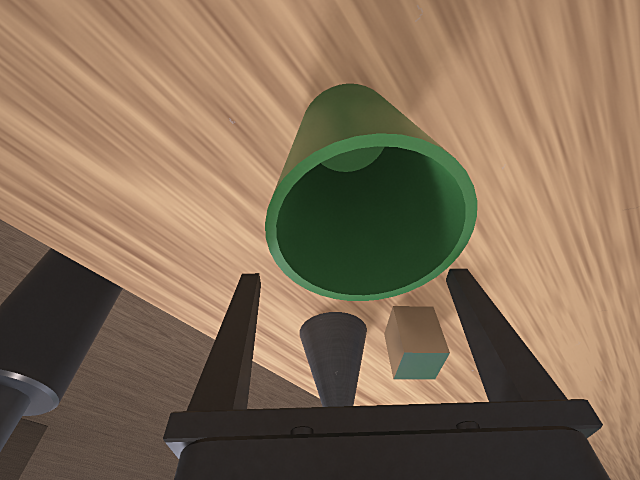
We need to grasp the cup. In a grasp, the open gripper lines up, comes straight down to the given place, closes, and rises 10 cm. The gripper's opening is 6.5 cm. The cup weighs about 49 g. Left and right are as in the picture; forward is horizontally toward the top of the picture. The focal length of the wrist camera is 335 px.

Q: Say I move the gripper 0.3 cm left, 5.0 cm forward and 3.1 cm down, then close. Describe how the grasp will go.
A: It slips out as the fingers close.

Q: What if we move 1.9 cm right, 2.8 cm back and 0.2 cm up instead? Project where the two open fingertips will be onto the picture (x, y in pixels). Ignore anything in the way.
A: (316, 328) and (479, 324)

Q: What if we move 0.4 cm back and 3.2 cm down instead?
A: (269, 228) and (421, 225)

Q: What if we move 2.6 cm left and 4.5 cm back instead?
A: (211, 351) and (362, 347)

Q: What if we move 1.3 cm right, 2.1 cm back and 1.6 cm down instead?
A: (299, 284) and (453, 281)

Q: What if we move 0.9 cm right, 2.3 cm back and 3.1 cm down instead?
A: (292, 263) and (432, 260)

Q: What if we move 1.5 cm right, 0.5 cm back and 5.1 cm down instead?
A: (304, 204) and (442, 202)

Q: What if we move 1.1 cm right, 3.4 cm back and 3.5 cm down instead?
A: (297, 273) and (429, 269)

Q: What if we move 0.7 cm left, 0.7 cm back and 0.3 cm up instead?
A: (240, 298) and (424, 293)
